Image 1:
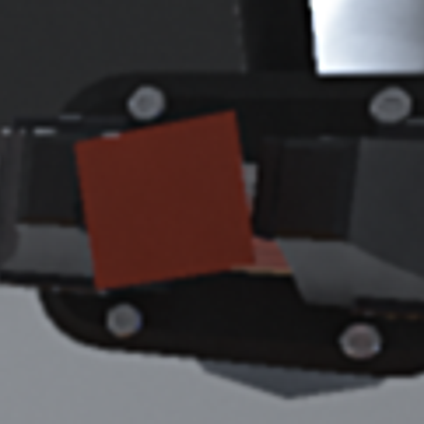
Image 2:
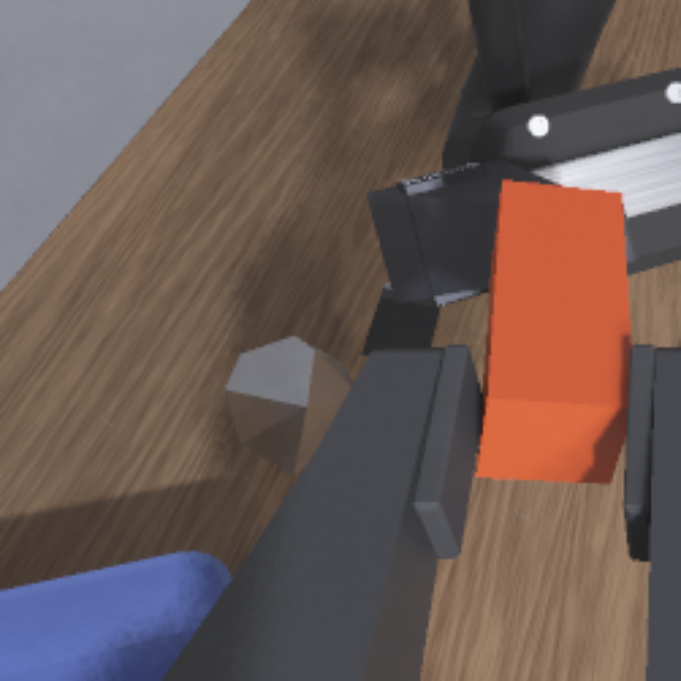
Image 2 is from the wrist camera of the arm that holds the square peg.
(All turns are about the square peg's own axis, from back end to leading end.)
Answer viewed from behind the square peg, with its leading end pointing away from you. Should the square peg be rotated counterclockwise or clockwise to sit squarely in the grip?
Counterclockwise
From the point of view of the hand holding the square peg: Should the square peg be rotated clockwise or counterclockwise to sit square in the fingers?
Counterclockwise
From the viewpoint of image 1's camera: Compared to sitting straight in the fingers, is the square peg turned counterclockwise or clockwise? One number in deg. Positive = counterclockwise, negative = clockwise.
+13
